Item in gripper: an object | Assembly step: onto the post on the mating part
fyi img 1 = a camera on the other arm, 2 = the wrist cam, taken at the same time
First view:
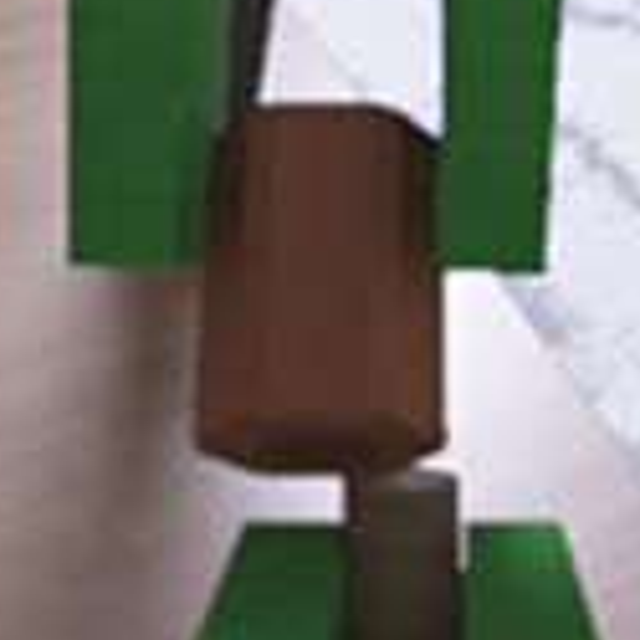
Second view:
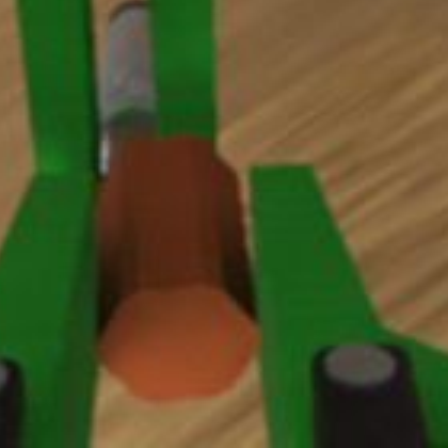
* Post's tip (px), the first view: (400,478)
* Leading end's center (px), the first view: (320,449)
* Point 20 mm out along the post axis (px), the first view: (395,159)
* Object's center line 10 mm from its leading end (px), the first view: (324,287)
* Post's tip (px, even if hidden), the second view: (131,243)
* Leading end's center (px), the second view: (168,187)
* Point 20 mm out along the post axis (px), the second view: (129,325)
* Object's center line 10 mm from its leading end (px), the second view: (173,261)
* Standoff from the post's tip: 3.2 mm
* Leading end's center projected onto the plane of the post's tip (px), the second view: (168,177)
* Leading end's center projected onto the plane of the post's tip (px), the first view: (321,505)
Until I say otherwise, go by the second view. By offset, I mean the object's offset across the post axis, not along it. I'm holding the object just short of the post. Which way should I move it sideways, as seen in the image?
Left.
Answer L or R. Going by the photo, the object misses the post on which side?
R
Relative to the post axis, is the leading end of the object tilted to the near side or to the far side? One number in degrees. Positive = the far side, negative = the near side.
-26
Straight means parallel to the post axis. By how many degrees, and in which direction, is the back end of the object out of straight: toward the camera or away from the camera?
26°, away from the camera
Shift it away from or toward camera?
Away
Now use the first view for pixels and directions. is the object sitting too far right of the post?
no
